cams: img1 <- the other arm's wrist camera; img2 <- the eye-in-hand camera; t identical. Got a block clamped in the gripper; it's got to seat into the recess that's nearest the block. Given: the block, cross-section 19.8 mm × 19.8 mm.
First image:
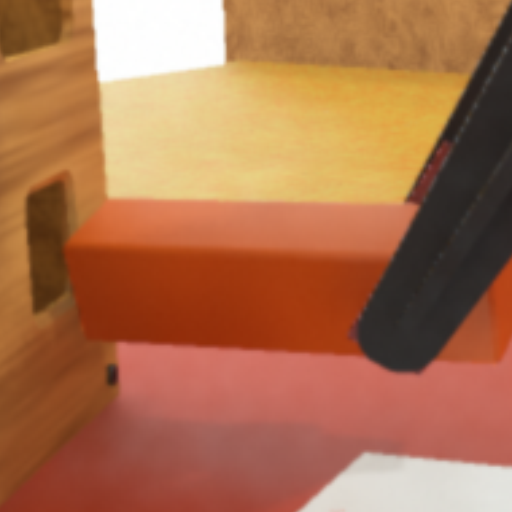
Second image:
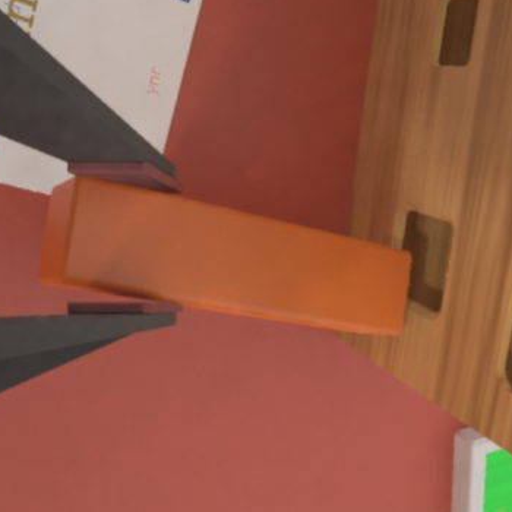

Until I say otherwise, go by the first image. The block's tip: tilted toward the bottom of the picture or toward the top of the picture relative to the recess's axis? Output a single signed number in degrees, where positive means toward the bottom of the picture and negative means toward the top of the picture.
-1

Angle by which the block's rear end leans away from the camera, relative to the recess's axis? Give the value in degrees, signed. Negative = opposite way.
-9

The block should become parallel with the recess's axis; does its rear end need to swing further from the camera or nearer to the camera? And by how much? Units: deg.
9 deg further

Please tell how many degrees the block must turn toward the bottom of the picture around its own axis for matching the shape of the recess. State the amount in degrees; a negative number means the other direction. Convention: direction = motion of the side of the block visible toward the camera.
-16

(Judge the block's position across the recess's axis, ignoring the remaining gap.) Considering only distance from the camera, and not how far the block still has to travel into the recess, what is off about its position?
It is too far from the camera

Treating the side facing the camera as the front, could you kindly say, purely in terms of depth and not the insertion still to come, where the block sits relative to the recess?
Behind it
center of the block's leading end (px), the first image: (95, 268)
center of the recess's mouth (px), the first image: (54, 247)
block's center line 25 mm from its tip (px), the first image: (222, 273)
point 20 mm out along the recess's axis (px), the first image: (164, 249)
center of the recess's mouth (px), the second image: (417, 259)
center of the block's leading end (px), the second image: (384, 293)
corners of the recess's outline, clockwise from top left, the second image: (400, 207), (451, 223), (436, 316), (387, 291)
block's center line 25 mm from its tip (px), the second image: (294, 276)
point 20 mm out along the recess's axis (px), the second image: (342, 257)
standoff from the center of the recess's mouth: 4 mm
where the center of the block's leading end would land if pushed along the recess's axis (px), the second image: (398, 294)
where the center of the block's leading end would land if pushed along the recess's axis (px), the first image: (75, 268)

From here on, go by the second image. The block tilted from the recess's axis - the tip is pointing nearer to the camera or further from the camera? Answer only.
further

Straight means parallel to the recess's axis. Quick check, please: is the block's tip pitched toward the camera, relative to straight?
No
